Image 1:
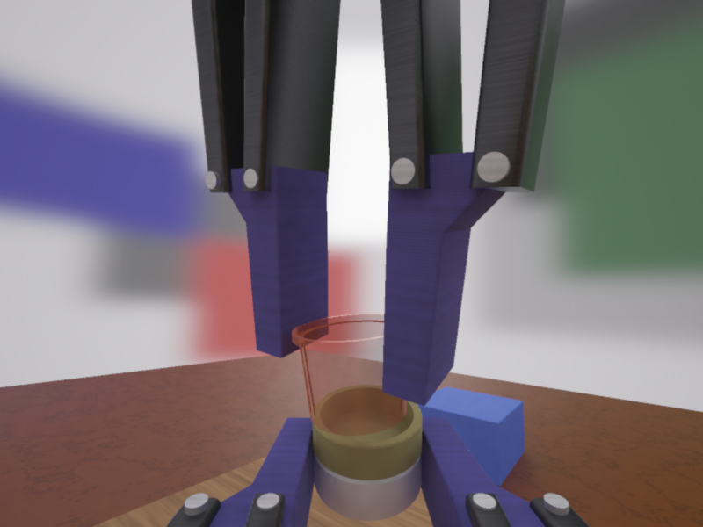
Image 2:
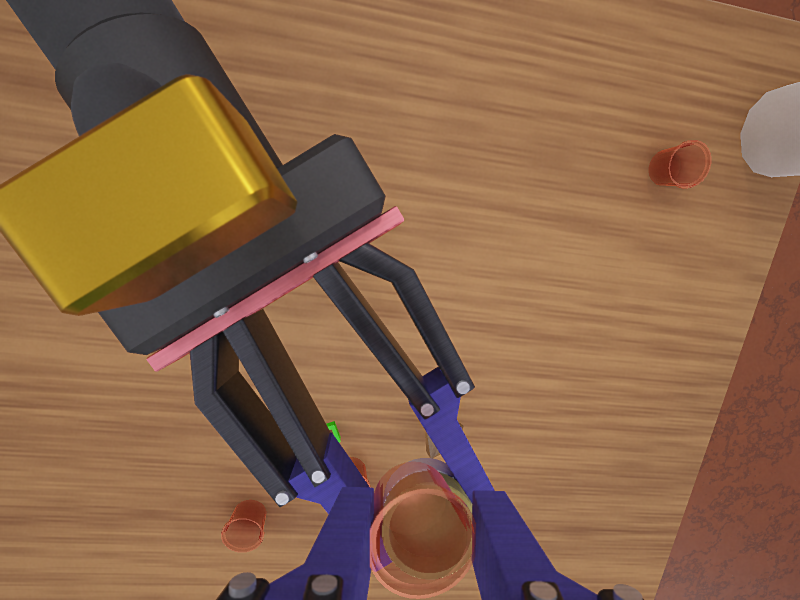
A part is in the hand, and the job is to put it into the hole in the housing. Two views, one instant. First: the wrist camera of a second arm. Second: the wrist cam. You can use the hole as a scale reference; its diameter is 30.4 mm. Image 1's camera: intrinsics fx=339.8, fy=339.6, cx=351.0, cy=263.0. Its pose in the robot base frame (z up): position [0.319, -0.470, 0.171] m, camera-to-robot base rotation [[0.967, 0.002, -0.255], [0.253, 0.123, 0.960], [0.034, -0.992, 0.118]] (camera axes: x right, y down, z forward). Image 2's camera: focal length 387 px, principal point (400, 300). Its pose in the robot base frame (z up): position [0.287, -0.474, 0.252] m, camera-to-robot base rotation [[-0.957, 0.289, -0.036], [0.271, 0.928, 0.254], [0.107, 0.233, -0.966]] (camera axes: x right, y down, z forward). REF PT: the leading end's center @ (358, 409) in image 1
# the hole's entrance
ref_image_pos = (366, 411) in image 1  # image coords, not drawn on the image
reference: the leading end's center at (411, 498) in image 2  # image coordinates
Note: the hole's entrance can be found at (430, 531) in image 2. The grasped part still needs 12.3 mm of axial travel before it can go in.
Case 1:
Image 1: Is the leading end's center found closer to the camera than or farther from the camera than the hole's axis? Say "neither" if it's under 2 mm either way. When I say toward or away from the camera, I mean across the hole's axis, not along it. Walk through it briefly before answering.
Image 1: leading end at (358, 409), hole at (366, 411)
Image 2: leading end at (411, 498), hole at (430, 531)
Let g be the gap along the axis, d the offset away from image 1's camera, and s the offset to the right in image 1
s ≈ -2.5 mm
In image 1 it looks 0.4 mm out along the axis: 0.85 g + 0.52 d + 0.01 s = 0.4
In image 2 it looks -10.0 mm out along the axis: 0.51 g + 0.8 d + 0.31 s = -10.0
Solving: g = 12.4 mm, d = -19.4 mm
=> Closer

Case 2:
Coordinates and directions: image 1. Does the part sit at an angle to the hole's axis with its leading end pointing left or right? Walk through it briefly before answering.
Leading end at (358, 409)
20 mm back along its center line: (352, 334)
If it were straight, that would be at (357, 336)
The difference has a component of 5.1 px left
At about 3.85 px/mm, that's 5.1 / 3.85 = 1.3 mm
Its back end leans asin(1.3 / 20) = 4° that way, so its leading end points right
=> Right

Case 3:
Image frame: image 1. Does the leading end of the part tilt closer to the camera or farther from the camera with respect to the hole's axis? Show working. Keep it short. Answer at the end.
If it were straight, the part would be seen about 59° from end-on
It's seen about 65° from end-on
Its back end leans 65 - 59 = 6° farther from the camera, so its leading end points closer to the camera
=> Closer
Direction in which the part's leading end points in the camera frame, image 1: [0.08, 1.00, 0.04]
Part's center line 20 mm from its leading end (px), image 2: (422, 538)
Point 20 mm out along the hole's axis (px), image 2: (436, 569)
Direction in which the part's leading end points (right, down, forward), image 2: [-0.12, -0.04, 0.99]
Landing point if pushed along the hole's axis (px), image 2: (409, 481)
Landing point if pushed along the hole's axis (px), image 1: (358, 451)
